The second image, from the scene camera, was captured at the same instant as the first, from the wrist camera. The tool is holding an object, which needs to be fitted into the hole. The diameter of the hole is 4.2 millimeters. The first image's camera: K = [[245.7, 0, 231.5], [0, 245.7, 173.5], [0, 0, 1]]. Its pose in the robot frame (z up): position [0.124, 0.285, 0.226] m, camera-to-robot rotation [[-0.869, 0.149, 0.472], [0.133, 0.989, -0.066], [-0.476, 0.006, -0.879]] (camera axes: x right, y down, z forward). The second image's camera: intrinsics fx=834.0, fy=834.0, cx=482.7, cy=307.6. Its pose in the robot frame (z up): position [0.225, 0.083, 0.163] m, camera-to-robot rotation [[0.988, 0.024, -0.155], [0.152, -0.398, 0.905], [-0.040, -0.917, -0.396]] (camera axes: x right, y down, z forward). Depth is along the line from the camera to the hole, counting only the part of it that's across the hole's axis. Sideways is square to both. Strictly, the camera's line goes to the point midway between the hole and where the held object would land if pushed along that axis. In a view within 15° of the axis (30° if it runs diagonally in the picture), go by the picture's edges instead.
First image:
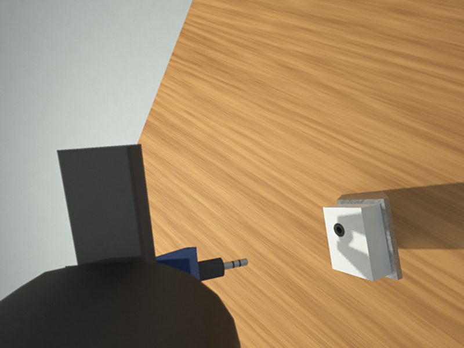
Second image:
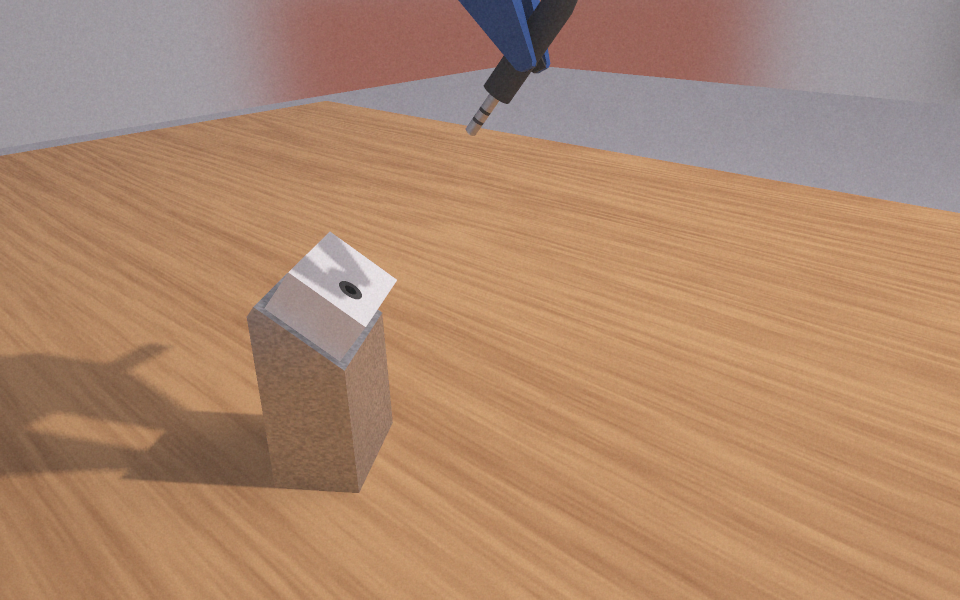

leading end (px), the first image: (247, 261)
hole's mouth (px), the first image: (339, 229)
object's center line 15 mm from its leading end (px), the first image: (219, 267)
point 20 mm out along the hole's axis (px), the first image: (313, 236)
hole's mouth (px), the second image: (350, 290)
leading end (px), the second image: (469, 133)
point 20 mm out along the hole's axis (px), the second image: (384, 243)
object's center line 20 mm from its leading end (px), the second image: (508, 76)
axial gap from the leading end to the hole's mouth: 62 mm
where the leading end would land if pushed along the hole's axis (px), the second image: (358, 287)
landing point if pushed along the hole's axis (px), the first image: (338, 236)

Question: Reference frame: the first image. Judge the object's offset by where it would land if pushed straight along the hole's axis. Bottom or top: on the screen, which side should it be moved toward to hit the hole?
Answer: top

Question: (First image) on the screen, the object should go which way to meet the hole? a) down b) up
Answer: b

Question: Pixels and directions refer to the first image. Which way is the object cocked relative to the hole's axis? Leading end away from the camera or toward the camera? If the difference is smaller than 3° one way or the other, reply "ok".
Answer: ok

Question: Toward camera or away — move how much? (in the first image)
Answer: 3 mm toward the camera.

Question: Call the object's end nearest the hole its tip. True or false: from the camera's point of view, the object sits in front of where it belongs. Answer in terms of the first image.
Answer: False
